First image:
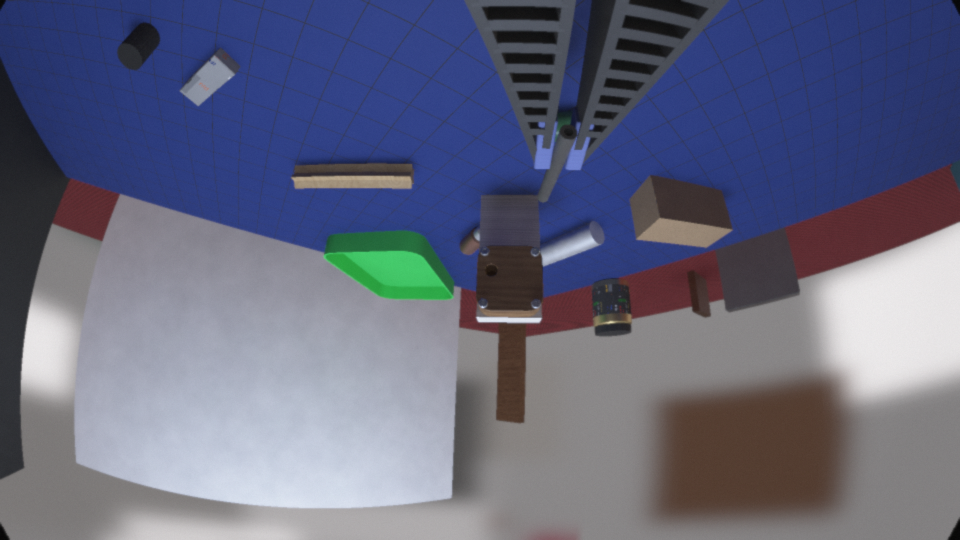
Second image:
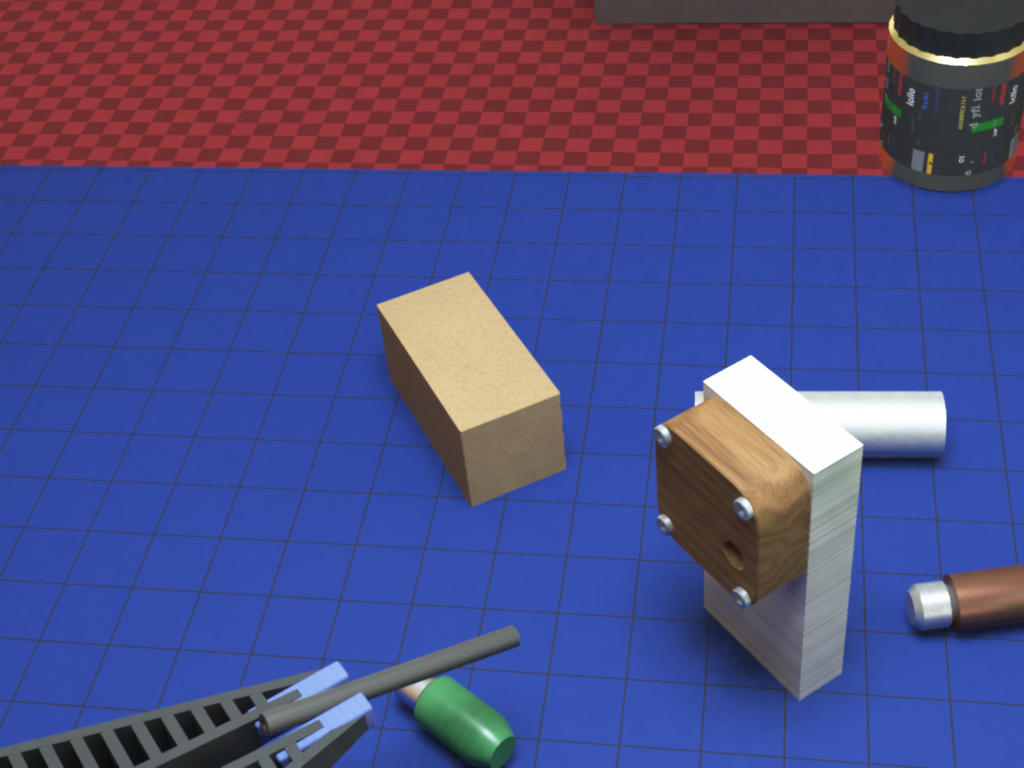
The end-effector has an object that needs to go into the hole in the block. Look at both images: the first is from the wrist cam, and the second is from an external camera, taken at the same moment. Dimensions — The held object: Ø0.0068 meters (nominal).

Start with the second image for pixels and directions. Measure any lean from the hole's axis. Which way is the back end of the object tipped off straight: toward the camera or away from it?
The back end is tipped toward the camera.

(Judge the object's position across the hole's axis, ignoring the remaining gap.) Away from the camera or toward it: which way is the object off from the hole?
away

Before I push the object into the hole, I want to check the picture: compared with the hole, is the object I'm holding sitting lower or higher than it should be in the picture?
higher

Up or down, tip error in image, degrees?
Down 9°

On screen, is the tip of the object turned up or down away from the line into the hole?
down
